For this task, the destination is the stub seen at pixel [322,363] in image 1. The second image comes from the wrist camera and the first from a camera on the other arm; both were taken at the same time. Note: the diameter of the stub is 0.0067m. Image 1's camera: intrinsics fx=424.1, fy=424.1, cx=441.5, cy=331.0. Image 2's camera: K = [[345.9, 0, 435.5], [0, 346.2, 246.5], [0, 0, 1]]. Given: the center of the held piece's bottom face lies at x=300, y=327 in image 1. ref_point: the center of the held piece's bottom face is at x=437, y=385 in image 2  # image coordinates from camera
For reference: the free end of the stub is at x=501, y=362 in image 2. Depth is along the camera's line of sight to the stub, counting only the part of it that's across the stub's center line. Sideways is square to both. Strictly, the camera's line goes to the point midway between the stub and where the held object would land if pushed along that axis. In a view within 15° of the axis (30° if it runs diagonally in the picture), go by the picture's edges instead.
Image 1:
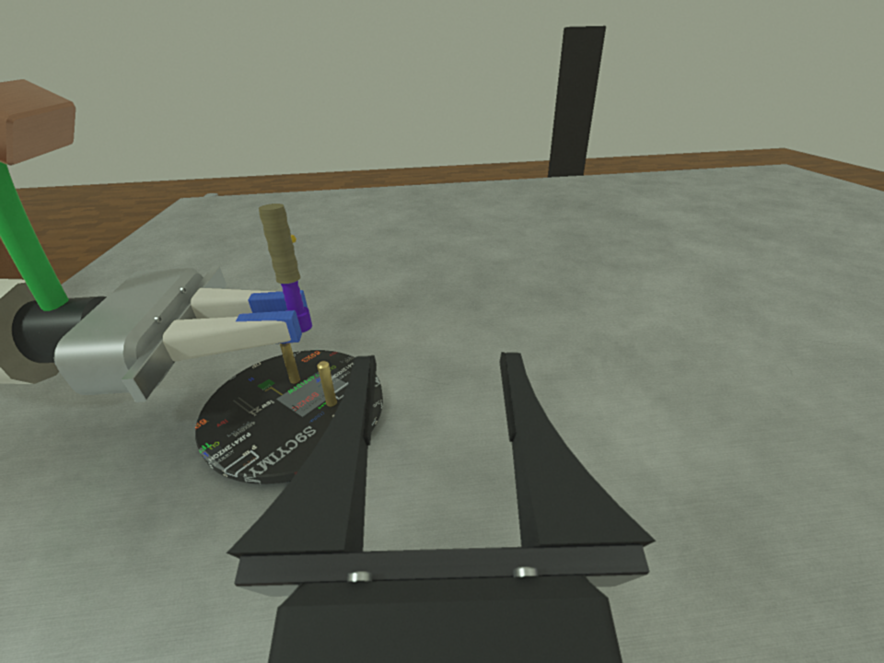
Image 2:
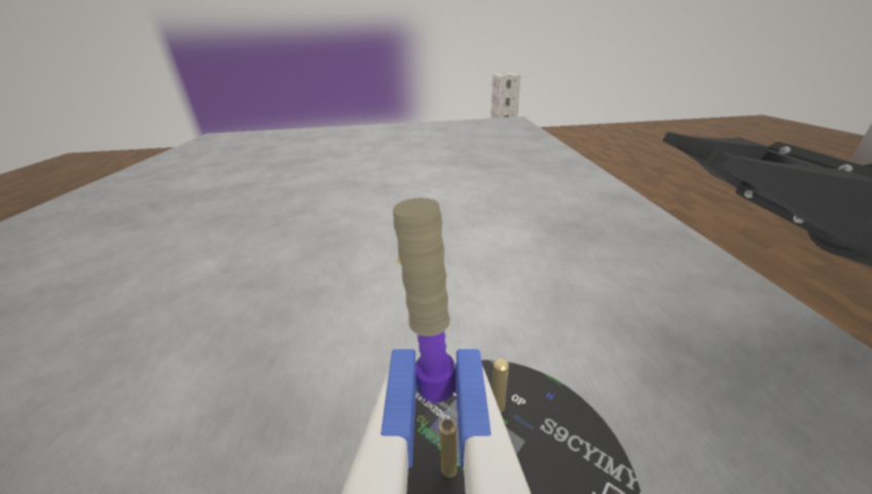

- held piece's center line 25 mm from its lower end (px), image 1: x=292, y=293
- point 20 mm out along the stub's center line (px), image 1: x=316, y=336
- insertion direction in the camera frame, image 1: [0.03, 0.83, 0.55]
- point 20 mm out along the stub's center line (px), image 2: x=503, y=330
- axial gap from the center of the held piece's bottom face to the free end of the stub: 8.4 mm
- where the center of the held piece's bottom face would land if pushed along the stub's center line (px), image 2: x=437, y=399
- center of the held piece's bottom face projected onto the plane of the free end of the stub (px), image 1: x=303, y=338

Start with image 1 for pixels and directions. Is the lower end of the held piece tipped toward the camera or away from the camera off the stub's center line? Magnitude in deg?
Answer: 2° toward

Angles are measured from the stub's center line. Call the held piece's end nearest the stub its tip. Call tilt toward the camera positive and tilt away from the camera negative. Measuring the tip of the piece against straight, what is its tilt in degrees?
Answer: +2°

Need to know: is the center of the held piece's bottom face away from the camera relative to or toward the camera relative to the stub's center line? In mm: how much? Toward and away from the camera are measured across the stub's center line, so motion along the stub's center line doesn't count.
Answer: 33.5 mm away

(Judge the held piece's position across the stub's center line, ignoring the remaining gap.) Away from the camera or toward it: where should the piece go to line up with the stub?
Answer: Toward it

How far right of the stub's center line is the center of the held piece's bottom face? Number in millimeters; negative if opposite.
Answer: -8.1
